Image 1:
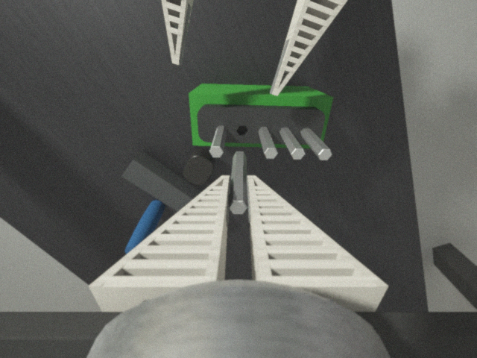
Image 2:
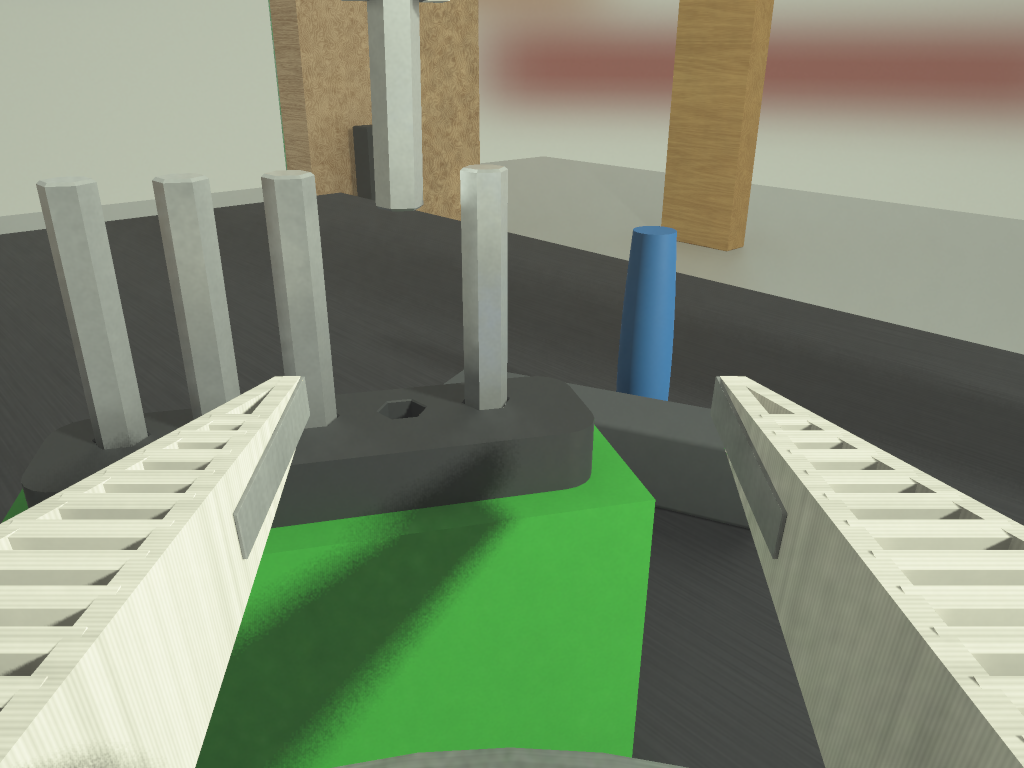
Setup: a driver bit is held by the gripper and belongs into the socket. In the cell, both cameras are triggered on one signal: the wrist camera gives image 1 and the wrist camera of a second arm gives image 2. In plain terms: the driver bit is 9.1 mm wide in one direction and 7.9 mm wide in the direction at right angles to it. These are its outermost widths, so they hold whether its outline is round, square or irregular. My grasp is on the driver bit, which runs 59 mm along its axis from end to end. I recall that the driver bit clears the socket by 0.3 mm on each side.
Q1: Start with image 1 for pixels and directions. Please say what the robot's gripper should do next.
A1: Move the driver bit 2.7 mm right and 5.7 mm toward the camera. Then slide it straight in.
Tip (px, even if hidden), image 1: [239, 156]
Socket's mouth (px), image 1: [242, 131]
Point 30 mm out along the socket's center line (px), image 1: [243, 143]
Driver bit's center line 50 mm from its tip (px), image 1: [238, 197]
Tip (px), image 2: [399, 208]
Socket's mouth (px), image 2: [402, 408]
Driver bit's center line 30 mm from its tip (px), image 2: [394, 37]
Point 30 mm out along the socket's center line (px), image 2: [394, 265]
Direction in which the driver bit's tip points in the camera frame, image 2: [-0.02, 0.92, 0.39]
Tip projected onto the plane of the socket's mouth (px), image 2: [409, 396]
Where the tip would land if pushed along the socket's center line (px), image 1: [239, 137]
